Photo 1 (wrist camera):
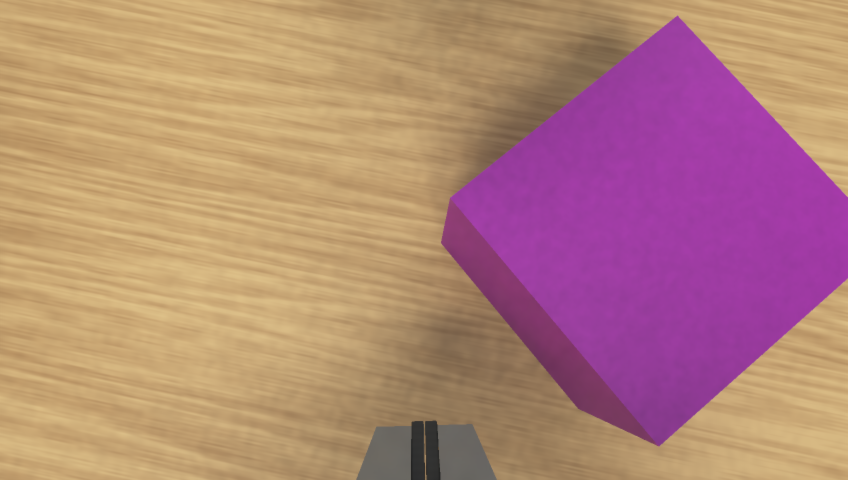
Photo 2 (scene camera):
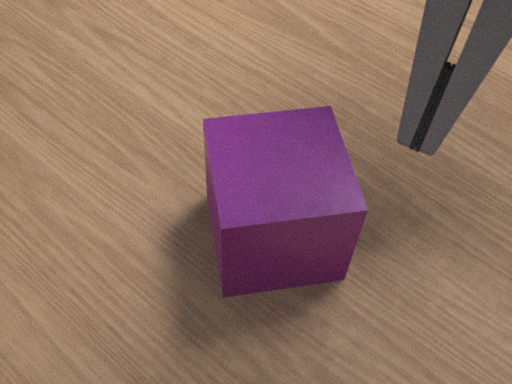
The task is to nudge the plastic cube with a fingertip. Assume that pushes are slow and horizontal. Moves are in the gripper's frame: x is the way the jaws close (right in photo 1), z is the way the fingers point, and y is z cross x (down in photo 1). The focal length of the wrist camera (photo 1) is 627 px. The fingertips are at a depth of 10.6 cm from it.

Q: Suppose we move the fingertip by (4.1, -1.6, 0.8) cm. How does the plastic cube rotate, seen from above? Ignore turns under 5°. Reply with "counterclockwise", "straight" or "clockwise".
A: counterclockwise

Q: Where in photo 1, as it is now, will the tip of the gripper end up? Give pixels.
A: (658, 347)

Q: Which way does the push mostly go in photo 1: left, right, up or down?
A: right
